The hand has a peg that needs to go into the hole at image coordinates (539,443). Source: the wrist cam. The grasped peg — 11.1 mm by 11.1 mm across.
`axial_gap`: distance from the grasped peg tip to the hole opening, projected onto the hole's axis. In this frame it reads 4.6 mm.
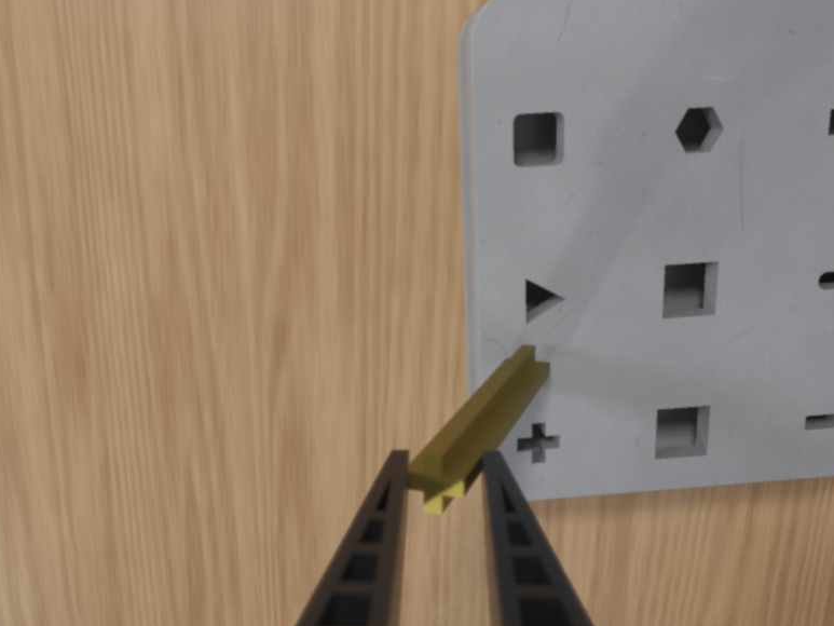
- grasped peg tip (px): (527, 366)
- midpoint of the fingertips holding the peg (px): (445, 466)
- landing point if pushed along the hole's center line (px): (524, 361)

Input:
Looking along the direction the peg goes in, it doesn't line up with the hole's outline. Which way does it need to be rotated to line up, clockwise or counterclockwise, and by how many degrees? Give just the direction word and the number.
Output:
counterclockwise 2

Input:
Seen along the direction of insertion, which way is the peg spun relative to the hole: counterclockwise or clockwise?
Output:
It's spun clockwise.

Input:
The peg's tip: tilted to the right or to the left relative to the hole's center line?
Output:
right

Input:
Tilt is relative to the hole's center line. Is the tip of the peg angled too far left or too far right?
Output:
Too far right

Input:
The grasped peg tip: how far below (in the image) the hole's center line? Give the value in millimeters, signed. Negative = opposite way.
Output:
-22.7
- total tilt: 25 degrees
